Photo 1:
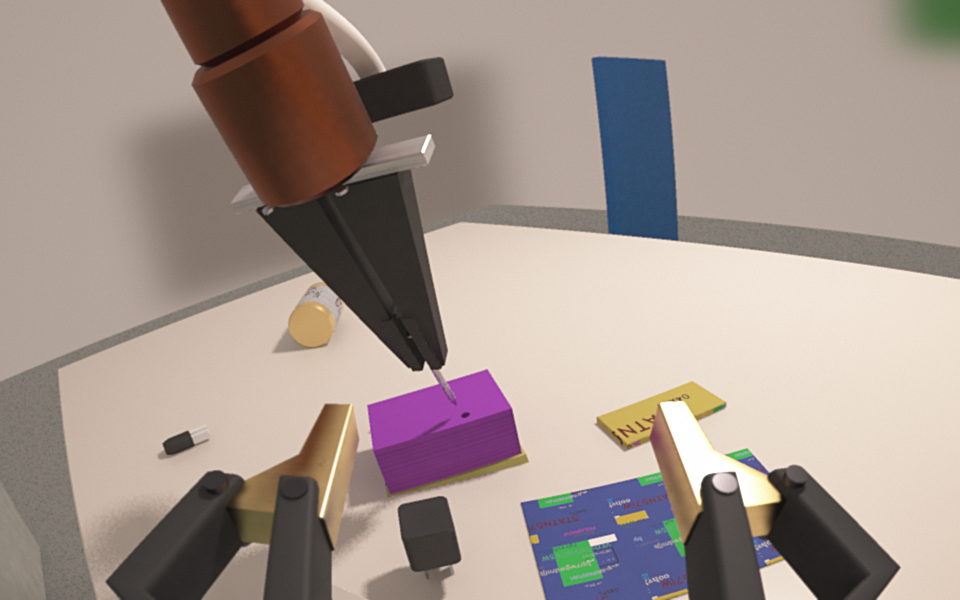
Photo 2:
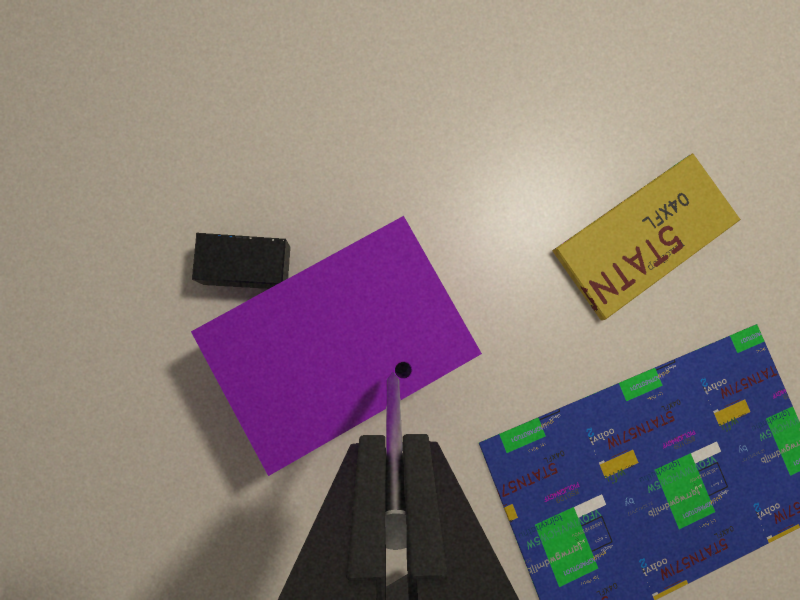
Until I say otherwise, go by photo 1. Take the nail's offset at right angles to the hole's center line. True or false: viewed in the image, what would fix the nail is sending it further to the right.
True
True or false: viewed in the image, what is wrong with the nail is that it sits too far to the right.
False
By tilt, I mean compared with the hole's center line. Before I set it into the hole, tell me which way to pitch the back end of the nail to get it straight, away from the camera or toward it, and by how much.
Away from the camera by 21°
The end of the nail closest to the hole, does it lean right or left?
It leans right.
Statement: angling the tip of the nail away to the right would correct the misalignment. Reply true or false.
false
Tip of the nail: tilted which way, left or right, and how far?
10° to the right
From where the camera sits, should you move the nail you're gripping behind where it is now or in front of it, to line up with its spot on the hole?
In front
